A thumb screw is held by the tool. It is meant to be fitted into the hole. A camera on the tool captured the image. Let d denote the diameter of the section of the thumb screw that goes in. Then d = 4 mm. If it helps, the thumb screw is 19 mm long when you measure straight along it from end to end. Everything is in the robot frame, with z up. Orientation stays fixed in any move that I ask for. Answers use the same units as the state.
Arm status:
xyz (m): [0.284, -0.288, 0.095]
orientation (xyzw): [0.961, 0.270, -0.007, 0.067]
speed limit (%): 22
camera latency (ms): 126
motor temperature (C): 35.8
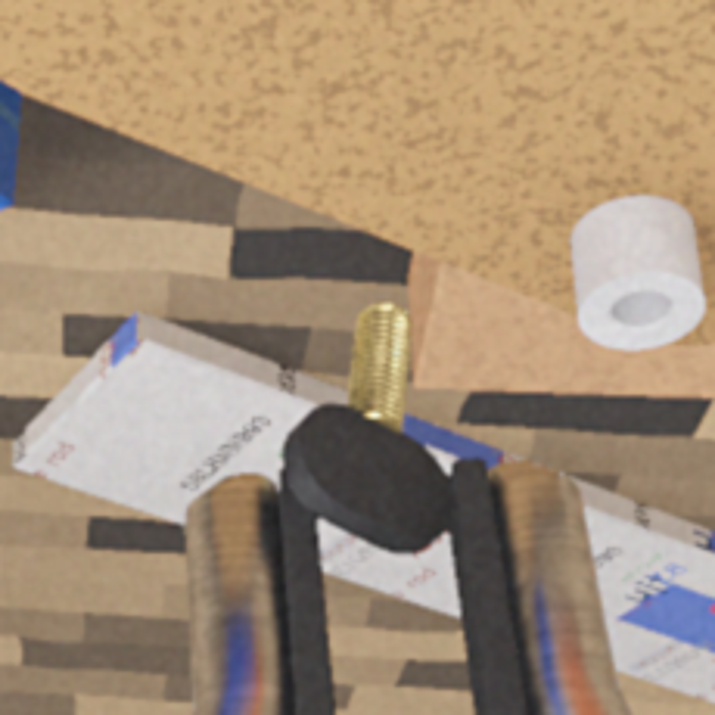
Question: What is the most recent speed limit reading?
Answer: 22%

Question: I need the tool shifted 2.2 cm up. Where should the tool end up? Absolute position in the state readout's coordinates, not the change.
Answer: [0.284, -0.288, 0.117]

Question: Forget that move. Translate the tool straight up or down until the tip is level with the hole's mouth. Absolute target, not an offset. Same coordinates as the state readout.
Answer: [0.284, -0.288, 0.084]
